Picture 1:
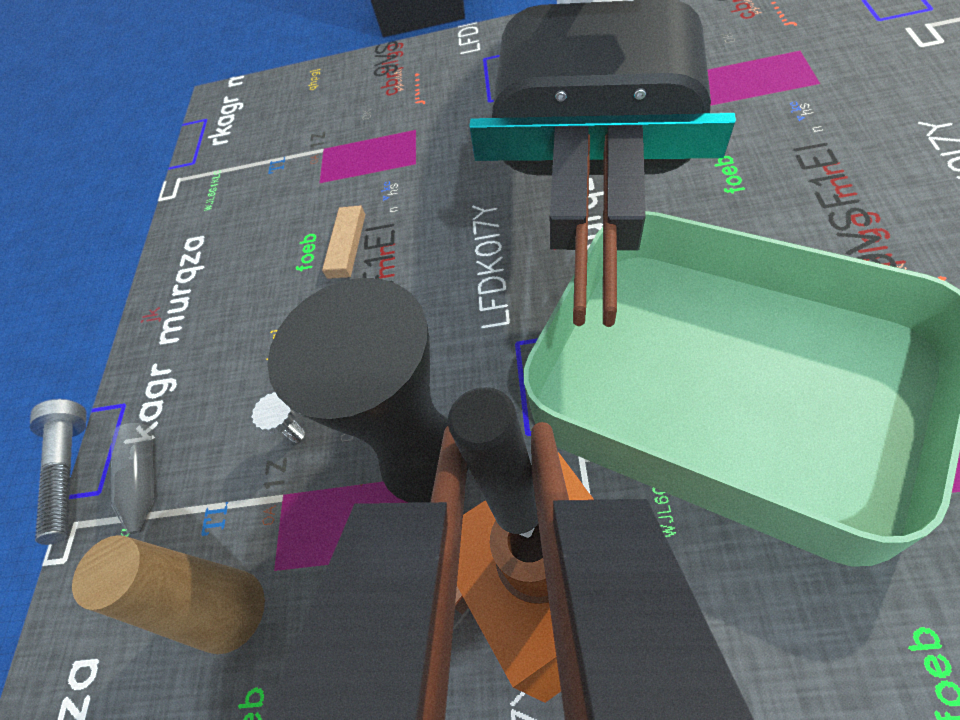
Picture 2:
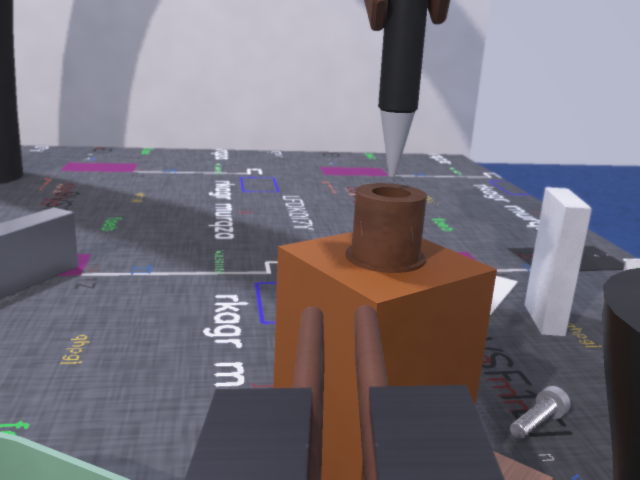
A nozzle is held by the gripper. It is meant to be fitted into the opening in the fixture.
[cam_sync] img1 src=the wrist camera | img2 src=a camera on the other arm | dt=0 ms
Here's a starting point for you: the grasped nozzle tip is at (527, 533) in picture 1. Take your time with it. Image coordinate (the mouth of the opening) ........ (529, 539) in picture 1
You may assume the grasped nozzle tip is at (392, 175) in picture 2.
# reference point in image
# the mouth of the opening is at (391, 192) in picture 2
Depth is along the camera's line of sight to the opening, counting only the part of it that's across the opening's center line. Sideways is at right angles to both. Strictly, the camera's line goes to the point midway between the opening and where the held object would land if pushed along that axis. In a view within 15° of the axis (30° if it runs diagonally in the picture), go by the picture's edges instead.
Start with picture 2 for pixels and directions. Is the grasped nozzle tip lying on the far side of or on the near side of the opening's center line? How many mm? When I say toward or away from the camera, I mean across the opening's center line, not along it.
0.3 mm to the near side
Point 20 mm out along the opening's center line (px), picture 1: (520, 520)
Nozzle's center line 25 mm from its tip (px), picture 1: (517, 507)
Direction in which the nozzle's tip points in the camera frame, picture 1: [0.18, 0.52, 0.84]
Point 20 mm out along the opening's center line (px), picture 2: (396, 135)
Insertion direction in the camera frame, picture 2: [-0.05, 0.94, 0.34]
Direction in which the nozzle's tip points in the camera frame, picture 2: [-0.04, 0.94, 0.34]
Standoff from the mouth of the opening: 6.0 mm
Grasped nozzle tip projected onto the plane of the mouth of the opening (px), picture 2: (390, 192)
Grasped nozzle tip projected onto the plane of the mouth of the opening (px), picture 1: (530, 538)

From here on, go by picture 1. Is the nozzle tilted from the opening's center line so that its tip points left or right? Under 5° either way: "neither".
neither
